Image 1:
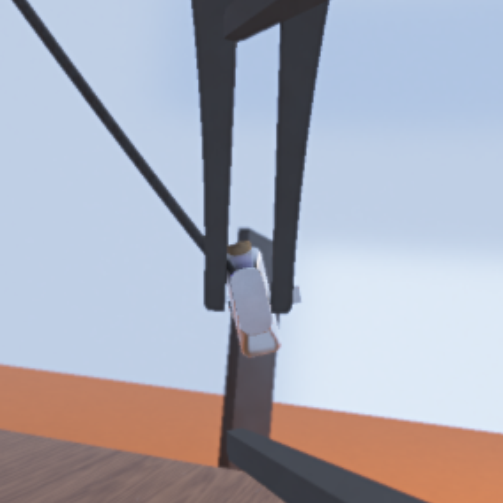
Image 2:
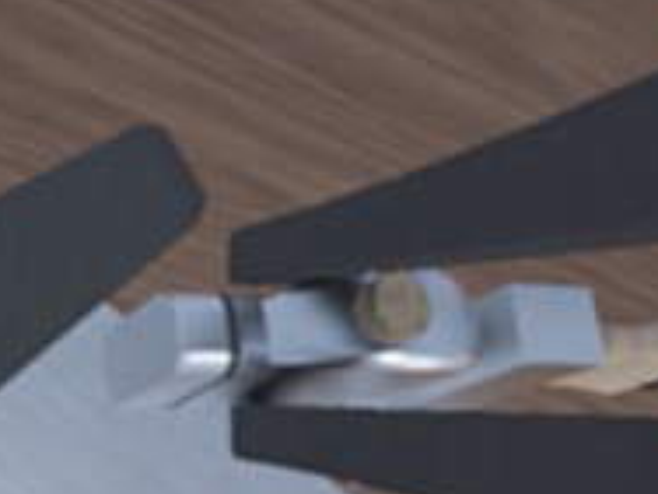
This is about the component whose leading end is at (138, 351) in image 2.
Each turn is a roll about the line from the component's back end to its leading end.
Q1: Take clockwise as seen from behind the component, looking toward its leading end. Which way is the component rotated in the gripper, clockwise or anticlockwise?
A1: Clockwise
